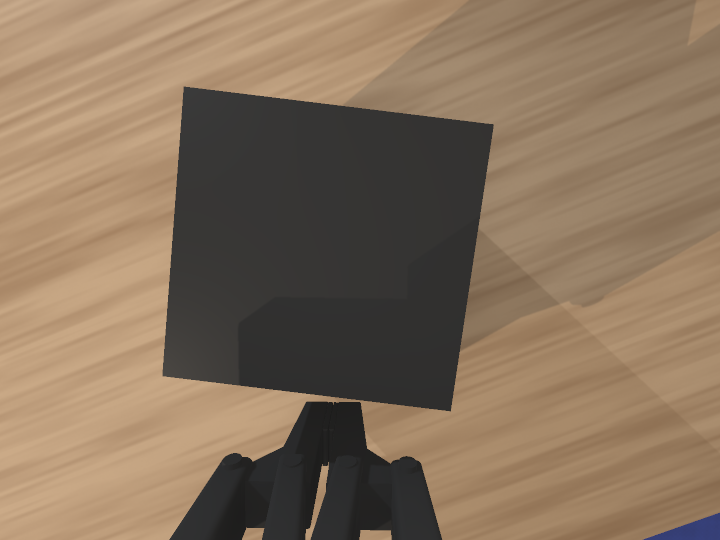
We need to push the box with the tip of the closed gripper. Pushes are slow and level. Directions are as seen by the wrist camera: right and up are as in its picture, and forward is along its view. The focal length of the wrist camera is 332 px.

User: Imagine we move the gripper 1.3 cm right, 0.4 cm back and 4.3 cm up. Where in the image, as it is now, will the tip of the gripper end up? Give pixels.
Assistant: [370, 300]

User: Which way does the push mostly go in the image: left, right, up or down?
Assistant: up

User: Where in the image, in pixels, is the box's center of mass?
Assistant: [335, 250]

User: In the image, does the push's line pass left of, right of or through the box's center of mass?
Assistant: Right of it

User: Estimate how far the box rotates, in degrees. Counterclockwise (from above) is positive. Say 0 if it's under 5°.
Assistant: 6

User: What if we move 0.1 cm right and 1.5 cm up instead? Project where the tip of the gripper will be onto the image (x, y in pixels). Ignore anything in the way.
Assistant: [336, 375]

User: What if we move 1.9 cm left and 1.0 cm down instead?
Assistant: [279, 444]

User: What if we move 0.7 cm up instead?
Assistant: [333, 399]

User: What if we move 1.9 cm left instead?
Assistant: [281, 417]
